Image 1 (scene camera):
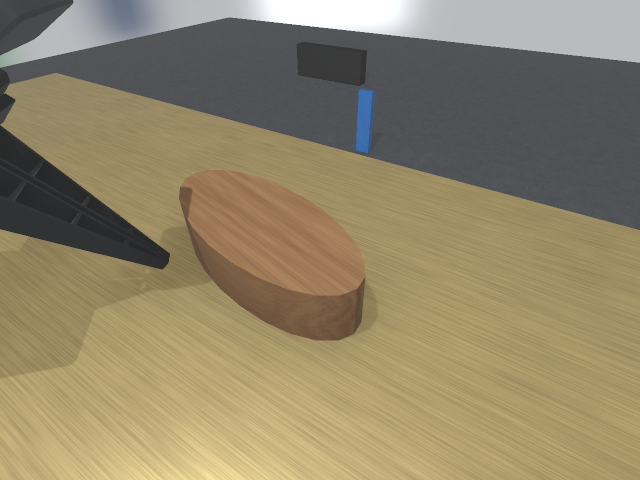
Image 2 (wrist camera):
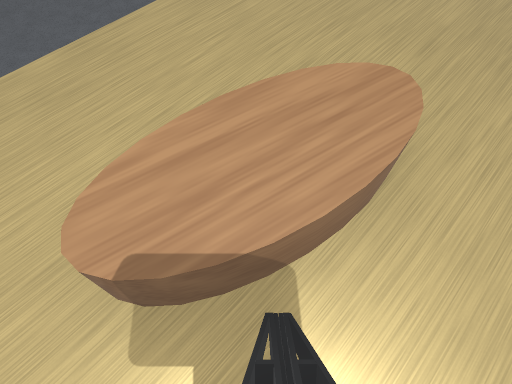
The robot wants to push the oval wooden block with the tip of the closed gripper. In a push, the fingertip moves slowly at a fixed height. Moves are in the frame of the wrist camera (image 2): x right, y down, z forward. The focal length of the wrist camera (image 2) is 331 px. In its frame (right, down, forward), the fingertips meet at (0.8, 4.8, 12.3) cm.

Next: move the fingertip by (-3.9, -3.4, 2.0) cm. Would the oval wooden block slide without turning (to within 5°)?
No

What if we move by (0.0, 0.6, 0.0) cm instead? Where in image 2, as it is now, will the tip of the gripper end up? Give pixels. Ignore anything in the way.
(277, 337)

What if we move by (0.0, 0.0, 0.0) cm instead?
(278, 320)

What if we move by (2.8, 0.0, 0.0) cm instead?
(352, 320)

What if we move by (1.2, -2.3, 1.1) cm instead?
(306, 253)
